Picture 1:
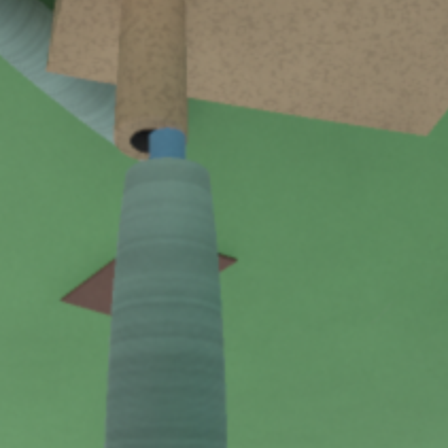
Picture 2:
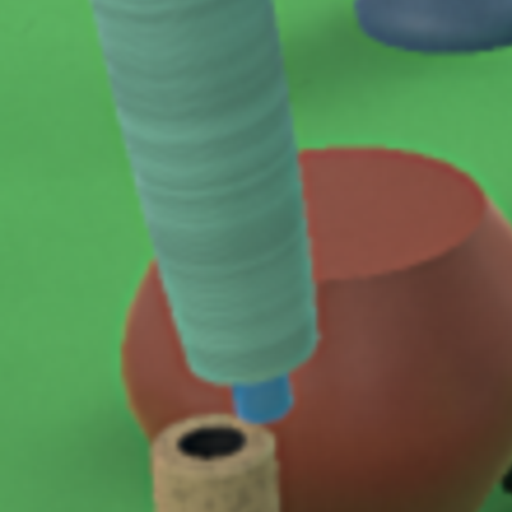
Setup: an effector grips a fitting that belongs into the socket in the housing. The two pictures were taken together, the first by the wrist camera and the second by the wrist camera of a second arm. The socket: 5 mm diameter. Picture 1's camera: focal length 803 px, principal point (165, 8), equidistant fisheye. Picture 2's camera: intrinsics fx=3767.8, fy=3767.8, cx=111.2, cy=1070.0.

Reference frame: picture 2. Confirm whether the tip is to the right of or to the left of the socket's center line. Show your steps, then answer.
Tip at (264, 407), socket at (211, 442)
Gap along the axis ≈ 2.0 mm
Pushed straight in, it lands at (266, 431)
Its miss has a component of 55.3 px to the right
Scale that way ≈ 13.25 px/mm
Offset = 55.3 / 13.25 = 4.2 mm
Final answer: Right

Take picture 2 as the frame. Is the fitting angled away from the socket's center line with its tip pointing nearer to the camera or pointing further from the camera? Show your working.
If it were straight, the fitting would be seen about 62° from end-on
It's seen about 57° from end-on
Its tail end leans 62 - 57 = 5° nearer to the camera, so its tip points further from the camera
Final answer: Further
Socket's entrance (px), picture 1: (150, 141)
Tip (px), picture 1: (167, 136)
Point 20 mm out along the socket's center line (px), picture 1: (148, 283)
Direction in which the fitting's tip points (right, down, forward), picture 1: [0.01, -0.79, 0.62]
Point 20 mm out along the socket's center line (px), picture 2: (192, 196)
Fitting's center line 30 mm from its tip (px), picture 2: (192, 51)
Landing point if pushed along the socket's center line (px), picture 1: (167, 123)
